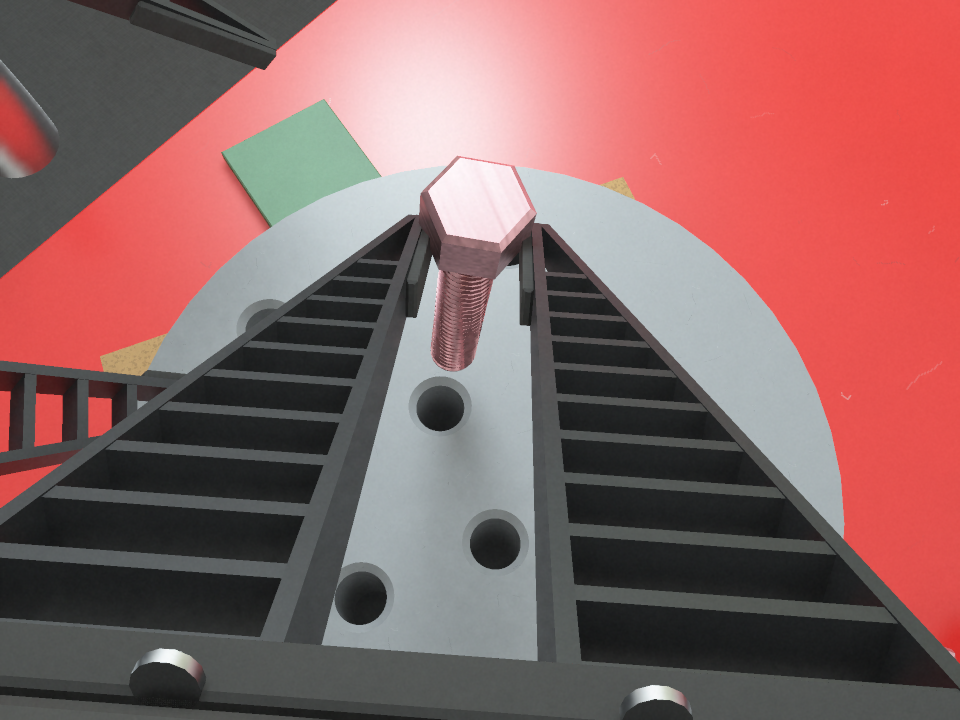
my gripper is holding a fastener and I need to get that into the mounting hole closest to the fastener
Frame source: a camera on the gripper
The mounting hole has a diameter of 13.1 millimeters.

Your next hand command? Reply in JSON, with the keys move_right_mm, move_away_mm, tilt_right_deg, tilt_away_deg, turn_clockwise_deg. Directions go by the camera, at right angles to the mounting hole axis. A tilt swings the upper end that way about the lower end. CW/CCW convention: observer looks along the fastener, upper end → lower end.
{"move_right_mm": -4.0, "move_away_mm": -10.0, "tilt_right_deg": -4, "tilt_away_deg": 0, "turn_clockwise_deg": 0}
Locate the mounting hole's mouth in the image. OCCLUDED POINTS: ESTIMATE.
[440, 405]
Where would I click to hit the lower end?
[452, 351]
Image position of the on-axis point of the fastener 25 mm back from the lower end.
[459, 311]
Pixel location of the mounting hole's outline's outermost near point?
[441, 429]
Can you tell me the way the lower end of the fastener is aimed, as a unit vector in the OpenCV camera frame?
[-0.09, 0.37, 0.93]
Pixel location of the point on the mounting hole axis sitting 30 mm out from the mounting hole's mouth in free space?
[437, 366]
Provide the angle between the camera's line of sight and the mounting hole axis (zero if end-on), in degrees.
18
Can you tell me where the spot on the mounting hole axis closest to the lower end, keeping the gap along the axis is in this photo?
[438, 388]
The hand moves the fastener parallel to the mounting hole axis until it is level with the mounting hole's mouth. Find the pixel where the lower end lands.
[453, 370]
